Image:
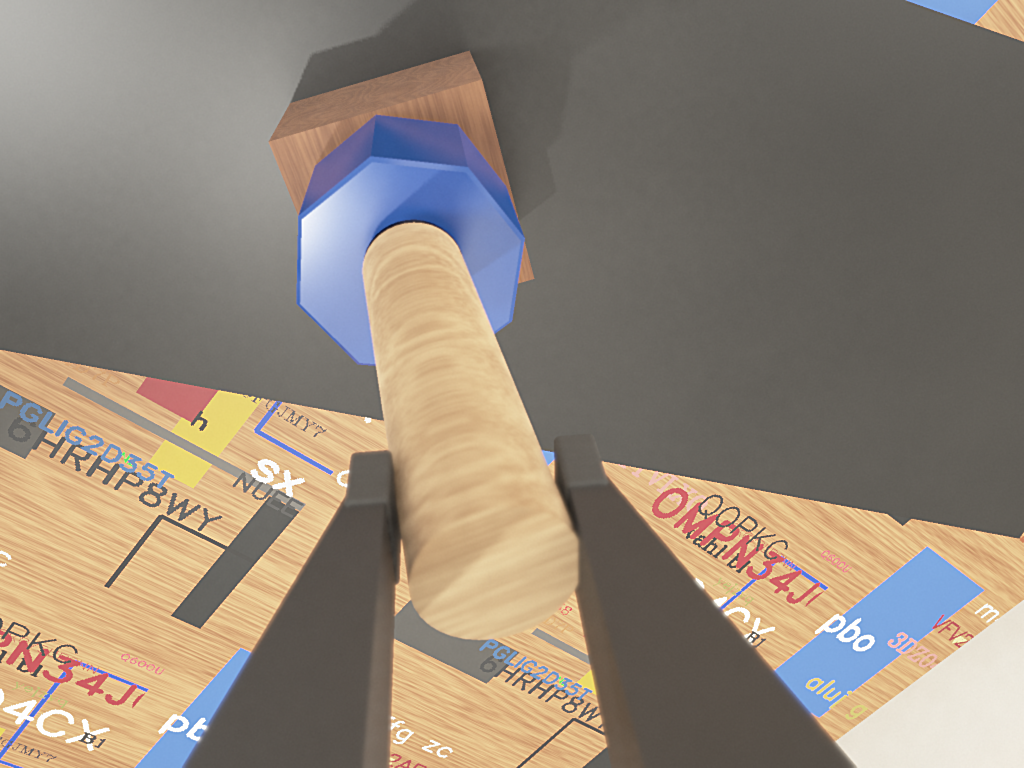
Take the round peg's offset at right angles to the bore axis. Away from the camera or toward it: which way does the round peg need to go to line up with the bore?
away
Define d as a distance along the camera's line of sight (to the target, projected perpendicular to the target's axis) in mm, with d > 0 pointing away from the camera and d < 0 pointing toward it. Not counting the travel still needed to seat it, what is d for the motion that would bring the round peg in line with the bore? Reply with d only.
2
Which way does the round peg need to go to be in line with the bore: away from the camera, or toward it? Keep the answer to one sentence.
It needs to go away from the camera.
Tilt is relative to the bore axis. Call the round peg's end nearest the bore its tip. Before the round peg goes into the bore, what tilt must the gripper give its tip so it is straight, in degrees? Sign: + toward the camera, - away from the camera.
-1.6°
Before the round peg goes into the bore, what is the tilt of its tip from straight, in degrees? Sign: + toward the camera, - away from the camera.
+1.6°
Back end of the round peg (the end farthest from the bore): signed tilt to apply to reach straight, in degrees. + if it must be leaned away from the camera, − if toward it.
-1.6°
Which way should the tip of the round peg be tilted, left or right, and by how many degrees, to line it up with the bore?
Right, 5.6 degrees
